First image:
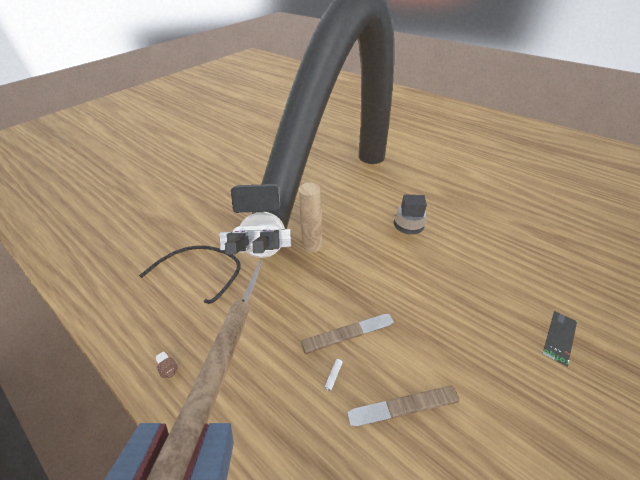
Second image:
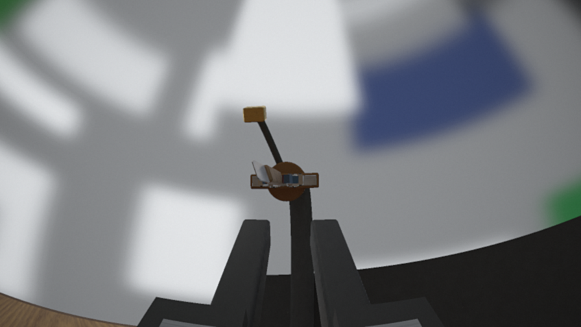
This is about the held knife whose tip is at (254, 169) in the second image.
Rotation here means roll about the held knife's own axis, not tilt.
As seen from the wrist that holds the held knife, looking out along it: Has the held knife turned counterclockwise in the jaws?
No

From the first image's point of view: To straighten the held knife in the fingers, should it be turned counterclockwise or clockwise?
Counterclockwise

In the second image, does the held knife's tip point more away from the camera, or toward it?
Toward

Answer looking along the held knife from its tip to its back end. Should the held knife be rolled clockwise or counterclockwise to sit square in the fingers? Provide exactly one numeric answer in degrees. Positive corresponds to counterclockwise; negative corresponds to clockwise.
-19
